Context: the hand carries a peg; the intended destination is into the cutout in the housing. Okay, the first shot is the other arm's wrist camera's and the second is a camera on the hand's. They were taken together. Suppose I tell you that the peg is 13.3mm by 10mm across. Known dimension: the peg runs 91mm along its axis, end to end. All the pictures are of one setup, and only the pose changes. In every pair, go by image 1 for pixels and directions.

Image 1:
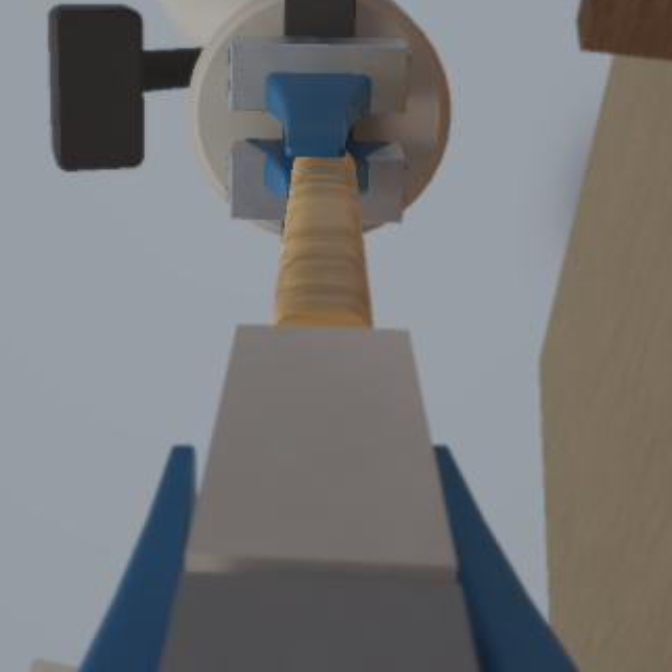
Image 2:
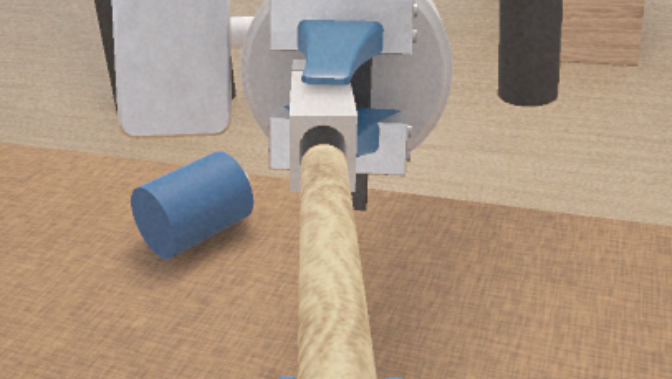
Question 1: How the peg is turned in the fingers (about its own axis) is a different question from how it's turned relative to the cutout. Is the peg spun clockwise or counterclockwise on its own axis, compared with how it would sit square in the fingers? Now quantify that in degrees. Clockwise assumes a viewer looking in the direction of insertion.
0 deg

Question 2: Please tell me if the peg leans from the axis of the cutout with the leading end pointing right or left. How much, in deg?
0 deg

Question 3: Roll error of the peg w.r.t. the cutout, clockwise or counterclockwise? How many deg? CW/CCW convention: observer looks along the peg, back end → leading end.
0 deg
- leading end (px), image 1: (321, 348)
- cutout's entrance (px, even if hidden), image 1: (321, 392)

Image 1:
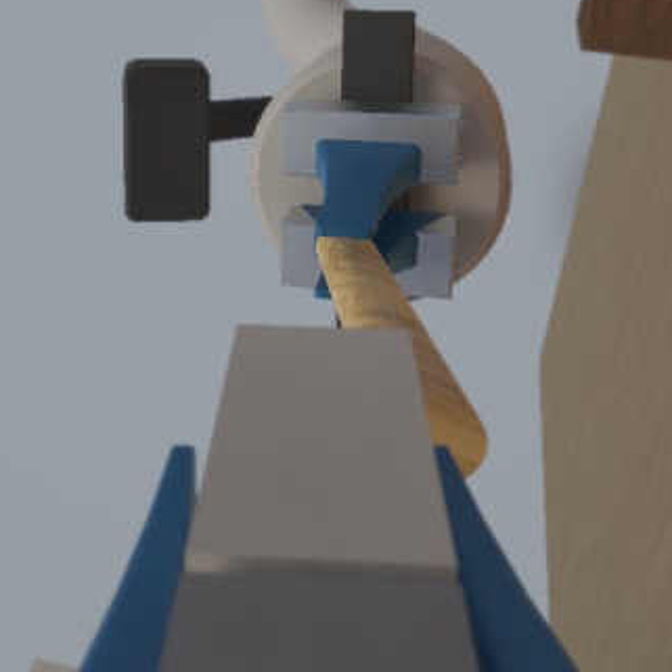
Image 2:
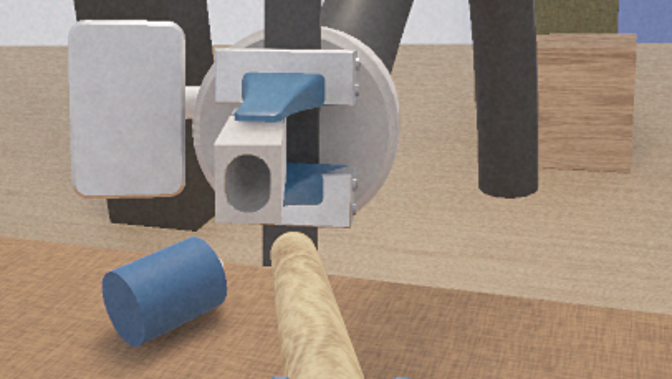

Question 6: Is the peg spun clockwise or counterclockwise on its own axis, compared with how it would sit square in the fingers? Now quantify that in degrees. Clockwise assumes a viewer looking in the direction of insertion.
counterclockwise, 26 deg

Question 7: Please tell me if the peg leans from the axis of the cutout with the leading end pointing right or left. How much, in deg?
right, 6 deg

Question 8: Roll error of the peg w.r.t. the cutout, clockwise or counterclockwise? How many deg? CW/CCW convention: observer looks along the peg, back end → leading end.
counterclockwise, 26 deg
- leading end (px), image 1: (436, 439)
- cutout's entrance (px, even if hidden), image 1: (321, 392)

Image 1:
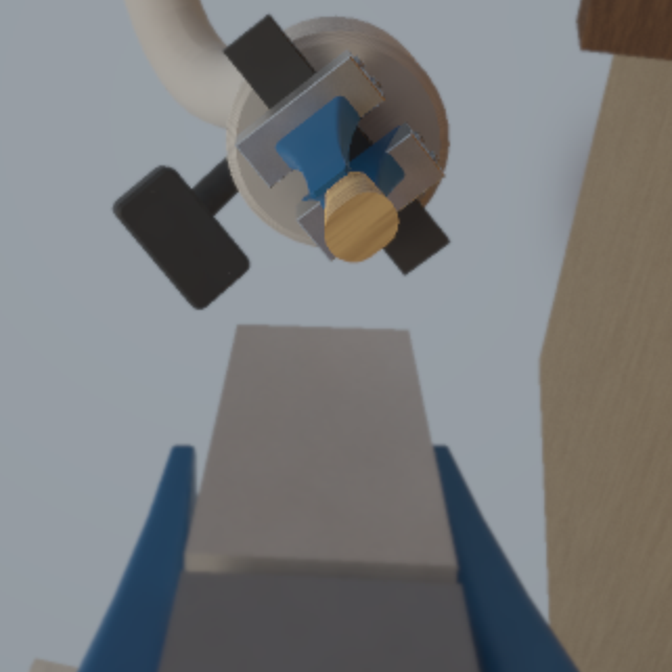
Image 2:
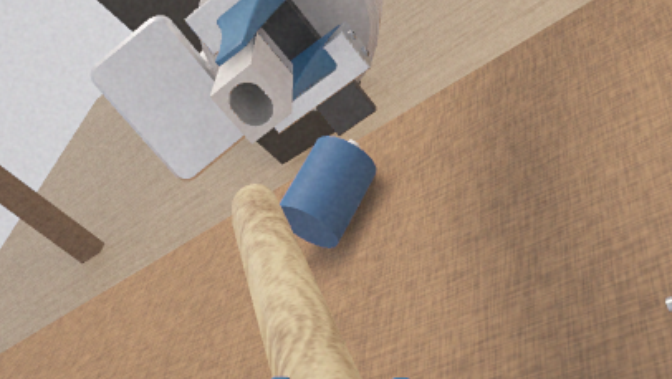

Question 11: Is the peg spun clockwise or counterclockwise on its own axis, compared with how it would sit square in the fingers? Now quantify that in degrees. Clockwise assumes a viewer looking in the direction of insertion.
counterclockwise, 1 deg

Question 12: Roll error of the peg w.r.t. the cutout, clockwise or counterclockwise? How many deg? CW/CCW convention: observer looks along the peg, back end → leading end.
clockwise, 39 deg
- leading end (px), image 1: (361, 227)
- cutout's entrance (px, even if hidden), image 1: (321, 392)

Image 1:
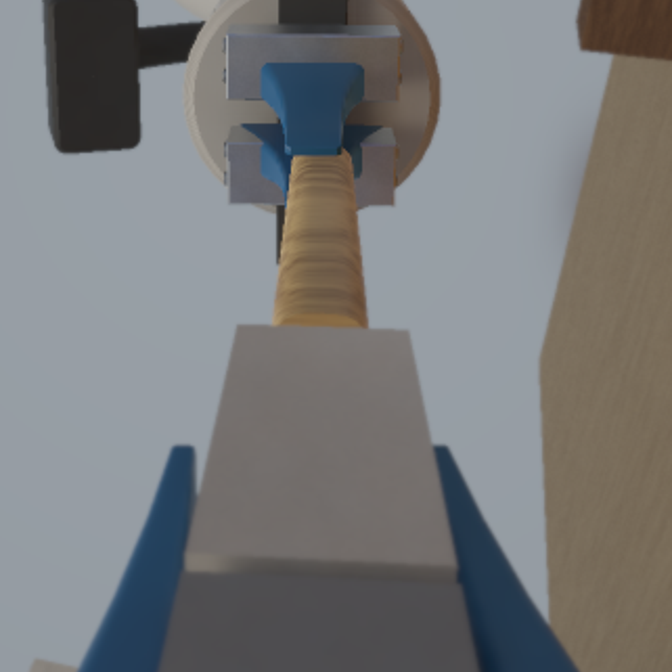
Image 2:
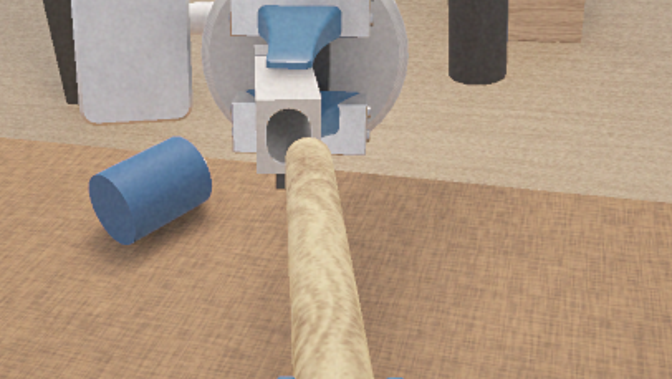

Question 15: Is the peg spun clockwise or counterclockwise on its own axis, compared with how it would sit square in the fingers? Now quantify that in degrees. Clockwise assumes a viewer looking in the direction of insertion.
0 deg

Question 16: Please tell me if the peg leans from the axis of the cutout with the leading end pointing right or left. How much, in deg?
0 deg

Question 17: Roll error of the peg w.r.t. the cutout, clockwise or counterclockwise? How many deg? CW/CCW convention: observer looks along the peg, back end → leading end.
0 deg
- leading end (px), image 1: (319, 349)
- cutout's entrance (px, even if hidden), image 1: (321, 392)
